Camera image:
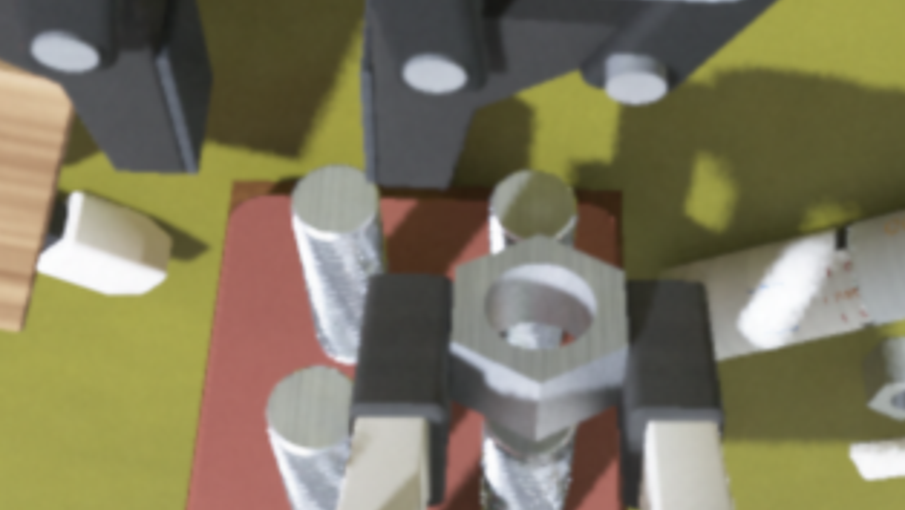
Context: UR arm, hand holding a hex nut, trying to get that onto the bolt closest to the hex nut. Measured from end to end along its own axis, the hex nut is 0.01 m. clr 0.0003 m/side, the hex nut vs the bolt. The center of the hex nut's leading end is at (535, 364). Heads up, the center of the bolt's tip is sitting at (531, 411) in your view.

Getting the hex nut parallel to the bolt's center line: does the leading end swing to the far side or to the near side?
far side
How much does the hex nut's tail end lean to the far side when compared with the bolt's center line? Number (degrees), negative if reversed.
15
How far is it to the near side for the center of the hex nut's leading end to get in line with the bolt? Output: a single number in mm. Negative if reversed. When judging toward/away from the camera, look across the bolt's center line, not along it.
0
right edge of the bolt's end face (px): (577, 415)
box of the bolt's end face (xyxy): [485, 369, 577, 455]
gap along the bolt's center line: 15 mm
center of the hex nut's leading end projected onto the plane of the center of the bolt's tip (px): (531, 413)
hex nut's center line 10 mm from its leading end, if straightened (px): (538, 327)
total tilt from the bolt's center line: 15°
